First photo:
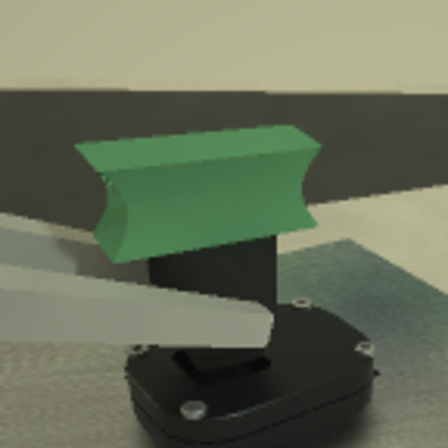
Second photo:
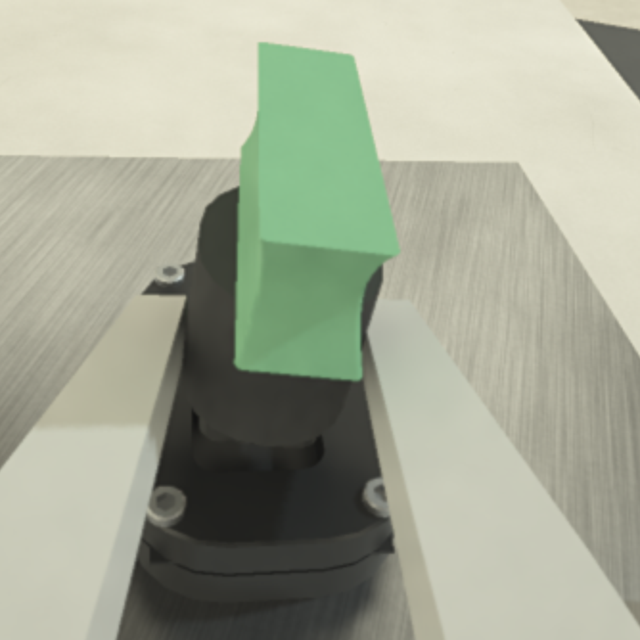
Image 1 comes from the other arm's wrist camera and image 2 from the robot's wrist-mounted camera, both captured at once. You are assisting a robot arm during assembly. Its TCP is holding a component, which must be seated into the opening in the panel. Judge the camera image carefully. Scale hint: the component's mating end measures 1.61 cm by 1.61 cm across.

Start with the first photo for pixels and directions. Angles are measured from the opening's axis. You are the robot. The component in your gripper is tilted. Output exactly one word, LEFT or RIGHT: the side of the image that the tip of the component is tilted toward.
LEFT
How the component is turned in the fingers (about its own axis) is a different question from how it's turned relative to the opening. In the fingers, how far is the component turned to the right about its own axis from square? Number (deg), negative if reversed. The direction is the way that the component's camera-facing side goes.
2
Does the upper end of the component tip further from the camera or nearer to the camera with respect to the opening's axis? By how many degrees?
5 degrees nearer
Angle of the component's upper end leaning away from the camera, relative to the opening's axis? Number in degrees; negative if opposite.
-5
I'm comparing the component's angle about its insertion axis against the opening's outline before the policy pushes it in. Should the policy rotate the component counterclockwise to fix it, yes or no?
Yes.
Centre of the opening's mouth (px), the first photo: x=221, y=359
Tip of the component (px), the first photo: x=220, y=347
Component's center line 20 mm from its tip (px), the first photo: x=214, y=267
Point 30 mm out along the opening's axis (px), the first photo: x=208, y=234
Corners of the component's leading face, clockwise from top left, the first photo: x=174, y=338, x=236, y=323, x=265, y=356, x=201, y=373
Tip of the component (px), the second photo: x=257, y=400
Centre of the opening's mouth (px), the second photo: x=255, y=416
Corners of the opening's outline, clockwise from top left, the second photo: x=191, y=370, x=310, y=367, x=327, y=468, x=192, y=473
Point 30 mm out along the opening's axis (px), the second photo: x=271, y=253
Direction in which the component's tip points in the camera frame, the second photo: [-0.17, 0.83, 0.53]
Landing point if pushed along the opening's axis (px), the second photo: x=255, y=416
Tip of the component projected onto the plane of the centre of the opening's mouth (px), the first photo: x=221, y=359
